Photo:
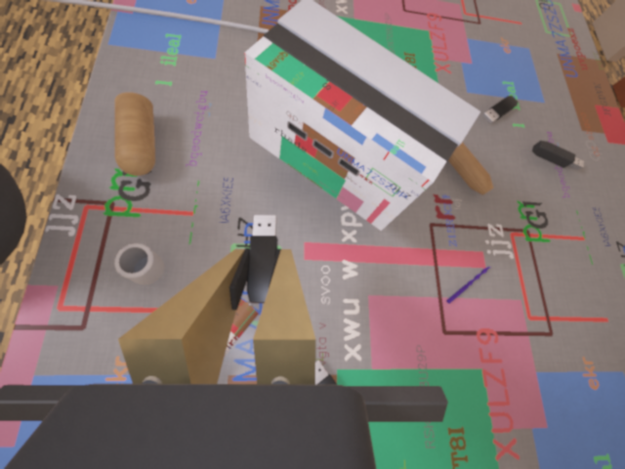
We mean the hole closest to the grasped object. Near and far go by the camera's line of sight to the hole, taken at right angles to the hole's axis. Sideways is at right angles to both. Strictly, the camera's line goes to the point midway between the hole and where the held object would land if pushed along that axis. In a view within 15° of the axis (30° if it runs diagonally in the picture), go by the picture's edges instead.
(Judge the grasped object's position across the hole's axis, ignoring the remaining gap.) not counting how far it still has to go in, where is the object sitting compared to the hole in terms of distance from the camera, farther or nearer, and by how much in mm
farther, 3.1 mm
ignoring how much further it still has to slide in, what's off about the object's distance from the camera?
it's too far
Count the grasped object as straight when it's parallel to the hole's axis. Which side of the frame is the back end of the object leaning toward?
Right
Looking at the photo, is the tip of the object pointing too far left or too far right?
It's pointing too far left.
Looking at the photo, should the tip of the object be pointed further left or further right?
It should be pointed further right.
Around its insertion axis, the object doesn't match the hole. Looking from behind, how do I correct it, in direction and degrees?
Clockwise by 8°
